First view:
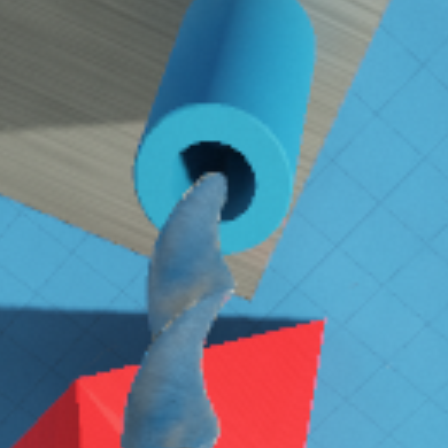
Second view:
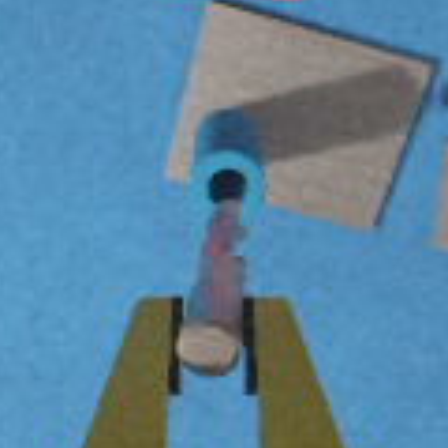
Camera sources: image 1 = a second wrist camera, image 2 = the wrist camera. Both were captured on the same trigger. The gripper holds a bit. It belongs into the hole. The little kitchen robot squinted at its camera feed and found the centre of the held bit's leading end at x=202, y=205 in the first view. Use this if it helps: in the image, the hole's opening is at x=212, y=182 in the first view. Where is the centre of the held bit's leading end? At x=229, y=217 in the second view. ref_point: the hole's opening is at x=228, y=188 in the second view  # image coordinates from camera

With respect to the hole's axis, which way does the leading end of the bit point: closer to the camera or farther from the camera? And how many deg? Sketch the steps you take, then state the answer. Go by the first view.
Leading end at x=202, y=205
30 mm back along its center line: x=183, y=343
If it were straight, that would be at x=172, y=317
The difference has a component of 23.3 px farther from the camera
At about 7.27 px/mm, that's 23.3 / 7.27 = 3.2 mm
Its back end leans asin(3.2 / 30) = 6° that way, so its leading end points closer to the camera
=> closer, 6°
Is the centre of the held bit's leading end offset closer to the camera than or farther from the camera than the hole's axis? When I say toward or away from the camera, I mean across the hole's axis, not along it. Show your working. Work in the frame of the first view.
The first view: leading end at x=202, y=205, hole at x=212, y=182
The second view: leading end at x=229, y=217, hole at x=228, y=188
Let g be the gap along the axis, d the offset away from the first view's camera, and s the offset to the right in the first view
s ≈ -0.6 mm
In the first view it looks 3.2 mm out along the axis: 0.43 g + 0.9 d = 3.2
In the second view it looks 7.9 mm out along the axis: 0.31 g - 0.93 d - 0.18 s = 7.9
Solving: g = 14.7 mm, d = -3.5 mm
=> closer
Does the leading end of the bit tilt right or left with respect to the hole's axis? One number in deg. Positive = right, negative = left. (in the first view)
-4
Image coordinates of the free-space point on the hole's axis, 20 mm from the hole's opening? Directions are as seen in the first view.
x=195, y=248
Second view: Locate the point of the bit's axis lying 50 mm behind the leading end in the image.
x=221, y=268
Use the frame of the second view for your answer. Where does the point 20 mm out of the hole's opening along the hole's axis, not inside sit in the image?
x=229, y=211
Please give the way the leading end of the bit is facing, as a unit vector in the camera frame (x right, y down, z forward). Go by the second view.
[0.05, -0.34, 0.94]
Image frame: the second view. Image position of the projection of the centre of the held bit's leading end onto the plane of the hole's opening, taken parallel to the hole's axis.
x=228, y=200
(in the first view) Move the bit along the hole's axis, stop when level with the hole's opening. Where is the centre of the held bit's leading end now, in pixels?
x=214, y=159
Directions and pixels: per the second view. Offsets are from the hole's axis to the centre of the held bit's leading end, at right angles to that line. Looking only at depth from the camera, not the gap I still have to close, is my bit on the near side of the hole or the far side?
It's on the far side.
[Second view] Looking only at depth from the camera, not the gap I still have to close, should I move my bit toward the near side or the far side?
Toward the near side.
